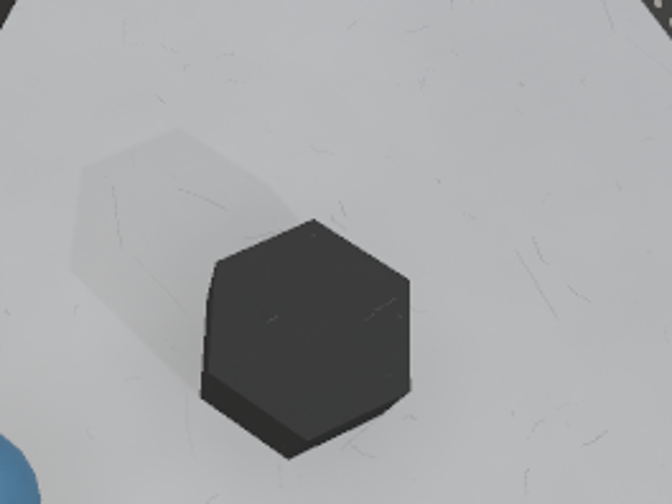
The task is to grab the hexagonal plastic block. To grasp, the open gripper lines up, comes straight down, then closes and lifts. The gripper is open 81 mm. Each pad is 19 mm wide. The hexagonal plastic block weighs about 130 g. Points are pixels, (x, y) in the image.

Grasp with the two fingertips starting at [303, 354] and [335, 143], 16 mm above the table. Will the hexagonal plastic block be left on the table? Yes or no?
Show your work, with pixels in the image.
Way in: a finger hits the hexagonal plastic block at [343, 342].
Answer: Yes
